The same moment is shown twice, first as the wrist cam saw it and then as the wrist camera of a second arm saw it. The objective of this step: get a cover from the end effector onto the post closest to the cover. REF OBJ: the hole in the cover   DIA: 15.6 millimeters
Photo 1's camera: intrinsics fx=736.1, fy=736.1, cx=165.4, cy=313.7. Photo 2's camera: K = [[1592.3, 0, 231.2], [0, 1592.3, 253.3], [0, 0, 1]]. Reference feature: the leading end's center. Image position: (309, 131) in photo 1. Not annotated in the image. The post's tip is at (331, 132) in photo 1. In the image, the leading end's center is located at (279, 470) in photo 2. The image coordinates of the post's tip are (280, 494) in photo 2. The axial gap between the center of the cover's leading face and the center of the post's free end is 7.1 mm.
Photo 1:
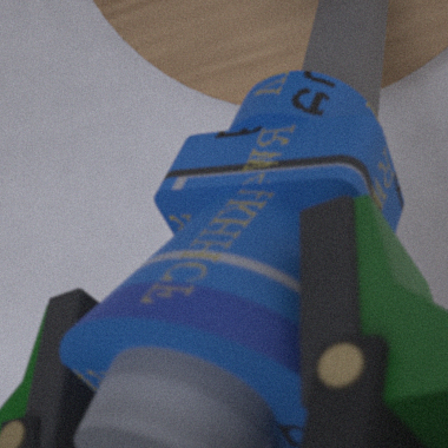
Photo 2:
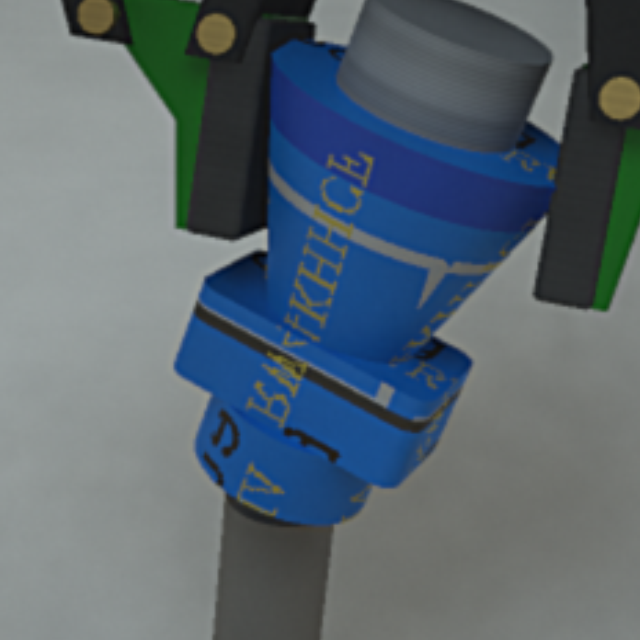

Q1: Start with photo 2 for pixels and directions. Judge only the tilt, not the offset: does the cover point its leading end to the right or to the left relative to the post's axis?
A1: left
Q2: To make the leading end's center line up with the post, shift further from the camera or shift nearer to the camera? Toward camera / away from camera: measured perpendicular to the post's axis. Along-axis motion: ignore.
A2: further
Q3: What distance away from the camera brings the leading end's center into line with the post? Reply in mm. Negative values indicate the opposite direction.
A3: 5.3
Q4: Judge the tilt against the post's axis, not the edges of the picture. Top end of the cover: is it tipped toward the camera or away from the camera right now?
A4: away
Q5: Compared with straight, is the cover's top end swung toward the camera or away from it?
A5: The top end is swung away from the camera.
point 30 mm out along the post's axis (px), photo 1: (312, 240)
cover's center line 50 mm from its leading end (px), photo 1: (199, 384)
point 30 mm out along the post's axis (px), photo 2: (300, 295)
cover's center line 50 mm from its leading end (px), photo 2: (418, 127)
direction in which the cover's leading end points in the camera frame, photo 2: [-0.32, 0.87, 0.39]
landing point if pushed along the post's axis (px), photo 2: (275, 516)
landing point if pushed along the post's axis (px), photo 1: (313, 109)
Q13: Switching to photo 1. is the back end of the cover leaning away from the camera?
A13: yes
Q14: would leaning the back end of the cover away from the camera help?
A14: no
